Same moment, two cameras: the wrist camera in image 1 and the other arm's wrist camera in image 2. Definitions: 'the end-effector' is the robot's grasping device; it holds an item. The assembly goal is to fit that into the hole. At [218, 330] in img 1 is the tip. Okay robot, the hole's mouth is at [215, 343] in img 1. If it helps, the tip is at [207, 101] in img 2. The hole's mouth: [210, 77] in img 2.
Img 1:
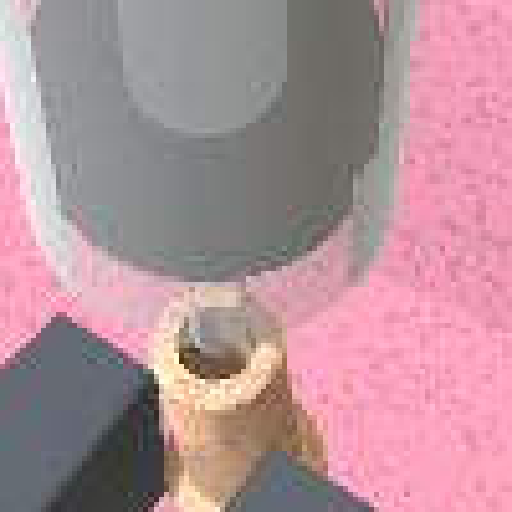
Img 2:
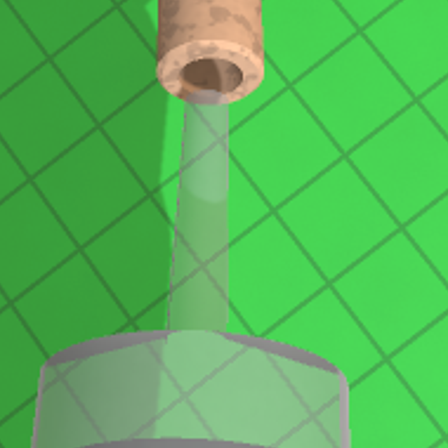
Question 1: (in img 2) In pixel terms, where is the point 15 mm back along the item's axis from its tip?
[198, 293]
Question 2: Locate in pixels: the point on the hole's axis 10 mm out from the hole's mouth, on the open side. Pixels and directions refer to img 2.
[212, 194]
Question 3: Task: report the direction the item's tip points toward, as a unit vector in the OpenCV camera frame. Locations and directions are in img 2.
[0.03, -0.84, 0.54]
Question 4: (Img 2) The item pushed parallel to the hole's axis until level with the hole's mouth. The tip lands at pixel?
[207, 79]
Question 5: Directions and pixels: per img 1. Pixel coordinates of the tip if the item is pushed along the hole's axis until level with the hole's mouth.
[221, 343]
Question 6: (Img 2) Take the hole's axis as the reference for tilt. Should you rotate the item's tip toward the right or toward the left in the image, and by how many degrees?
Toward the left, 2.8°
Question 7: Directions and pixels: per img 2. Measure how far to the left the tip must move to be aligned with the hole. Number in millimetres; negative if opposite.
-0.3
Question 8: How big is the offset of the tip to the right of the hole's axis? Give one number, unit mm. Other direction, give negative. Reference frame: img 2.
-0.3
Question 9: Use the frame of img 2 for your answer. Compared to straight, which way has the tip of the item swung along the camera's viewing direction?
Toward the camera
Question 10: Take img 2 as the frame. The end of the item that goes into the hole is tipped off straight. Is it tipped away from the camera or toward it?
toward
